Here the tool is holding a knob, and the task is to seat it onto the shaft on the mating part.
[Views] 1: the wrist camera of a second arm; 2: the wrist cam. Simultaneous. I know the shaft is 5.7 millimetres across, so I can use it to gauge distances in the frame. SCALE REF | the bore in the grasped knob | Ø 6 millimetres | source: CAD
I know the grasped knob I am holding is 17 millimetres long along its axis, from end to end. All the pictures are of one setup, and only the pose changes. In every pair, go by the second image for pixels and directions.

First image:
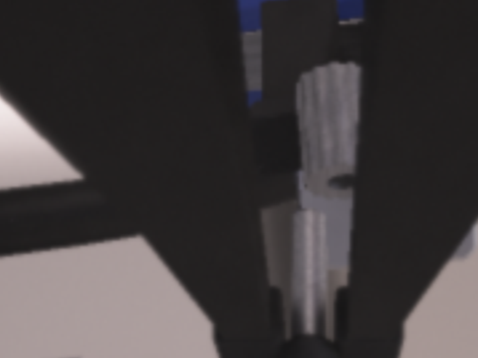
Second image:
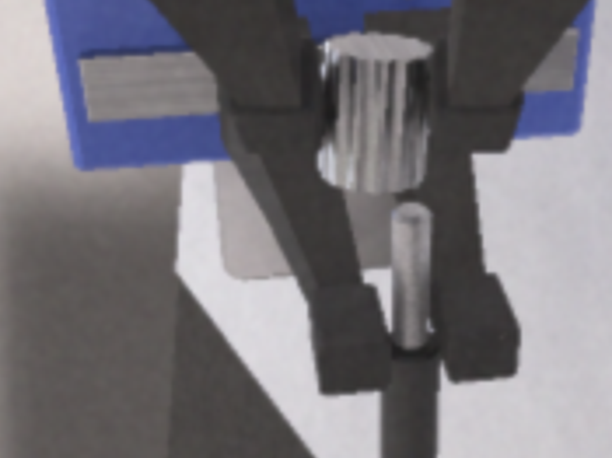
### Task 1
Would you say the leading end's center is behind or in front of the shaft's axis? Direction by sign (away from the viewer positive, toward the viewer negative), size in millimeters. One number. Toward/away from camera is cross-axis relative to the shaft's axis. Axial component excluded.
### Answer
-3.5
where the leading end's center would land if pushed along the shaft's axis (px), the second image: x=372, y=221
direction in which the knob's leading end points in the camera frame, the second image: [-0.06, 0.90, 0.44]

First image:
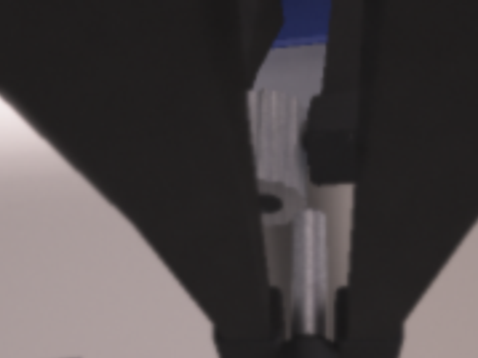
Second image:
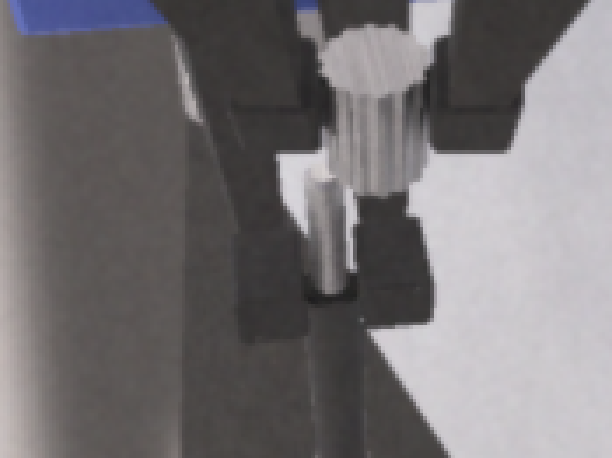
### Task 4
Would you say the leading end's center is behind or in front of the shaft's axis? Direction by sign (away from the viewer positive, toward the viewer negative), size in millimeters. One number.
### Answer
-1.5
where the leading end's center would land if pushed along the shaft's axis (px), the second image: x=378, y=176
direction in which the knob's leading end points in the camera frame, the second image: [0.02, 0.63, 0.77]

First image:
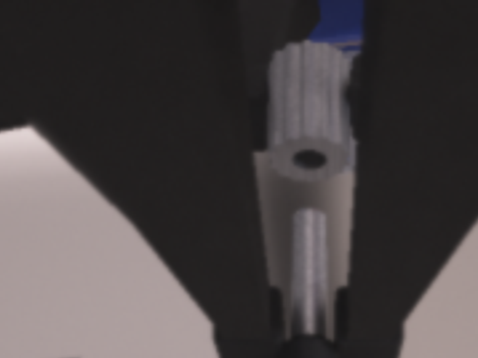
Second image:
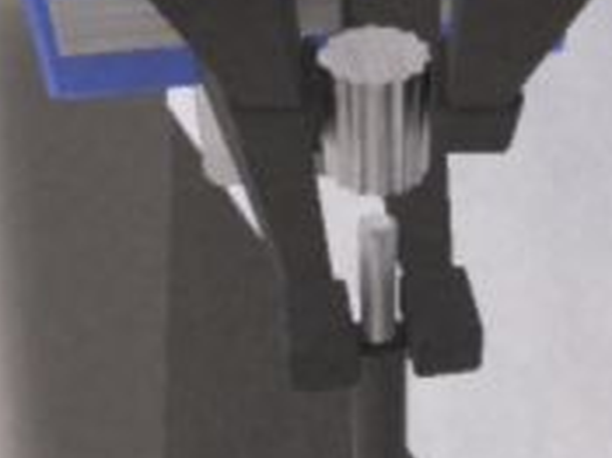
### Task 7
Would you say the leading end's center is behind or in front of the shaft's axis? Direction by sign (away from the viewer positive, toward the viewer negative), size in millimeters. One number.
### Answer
-0.1
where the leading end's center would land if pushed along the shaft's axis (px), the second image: x=377, y=221
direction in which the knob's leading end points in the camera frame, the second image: [0.01, 0.73, 0.68]
